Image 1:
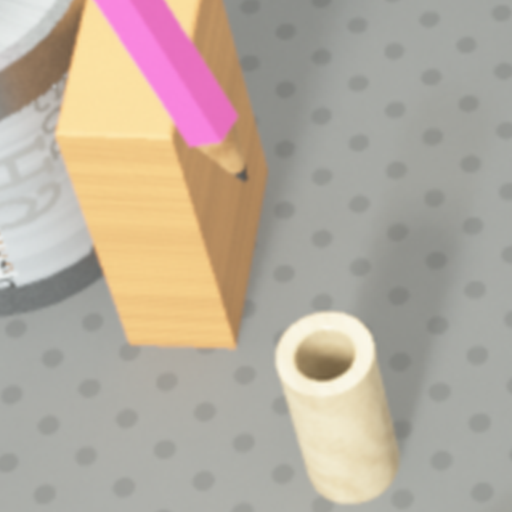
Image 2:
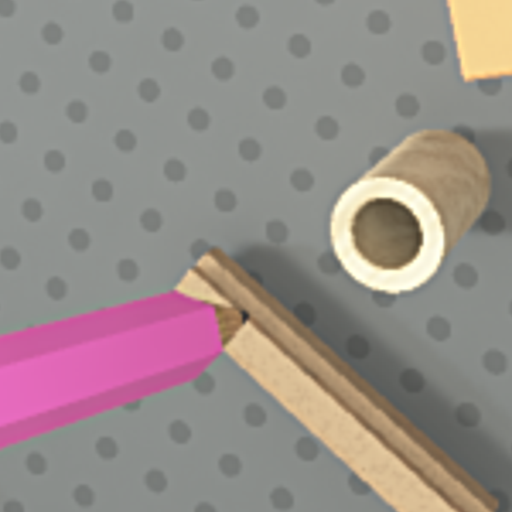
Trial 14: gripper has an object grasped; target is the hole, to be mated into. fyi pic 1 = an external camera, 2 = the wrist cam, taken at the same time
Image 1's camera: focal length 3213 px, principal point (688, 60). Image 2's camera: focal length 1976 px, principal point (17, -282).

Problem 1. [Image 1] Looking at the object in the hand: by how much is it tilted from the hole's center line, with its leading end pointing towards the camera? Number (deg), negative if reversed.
-1
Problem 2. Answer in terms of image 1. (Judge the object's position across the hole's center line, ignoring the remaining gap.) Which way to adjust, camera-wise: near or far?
Far.
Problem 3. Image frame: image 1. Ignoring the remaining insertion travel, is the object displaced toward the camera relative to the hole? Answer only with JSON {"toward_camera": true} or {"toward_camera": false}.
{"toward_camera": true}
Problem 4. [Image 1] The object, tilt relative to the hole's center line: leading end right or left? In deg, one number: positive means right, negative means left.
10
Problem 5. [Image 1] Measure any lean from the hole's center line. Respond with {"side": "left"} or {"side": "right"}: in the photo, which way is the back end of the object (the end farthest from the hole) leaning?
{"side": "left"}
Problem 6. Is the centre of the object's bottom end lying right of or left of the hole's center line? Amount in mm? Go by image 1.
left, 5.4 mm
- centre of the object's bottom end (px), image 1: (245, 179)
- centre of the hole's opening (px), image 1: (324, 354)
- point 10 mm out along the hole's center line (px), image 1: (317, 325)
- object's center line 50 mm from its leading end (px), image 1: (141, 18)
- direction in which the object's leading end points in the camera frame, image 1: [0.21, 0.53, 0.82]
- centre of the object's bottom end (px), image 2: (245, 315)
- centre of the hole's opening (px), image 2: (386, 234)
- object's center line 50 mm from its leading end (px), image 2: (68, 370)
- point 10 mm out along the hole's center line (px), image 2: (371, 250)
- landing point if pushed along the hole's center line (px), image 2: (360, 208)
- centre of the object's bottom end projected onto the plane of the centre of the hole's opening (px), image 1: (298, 369)
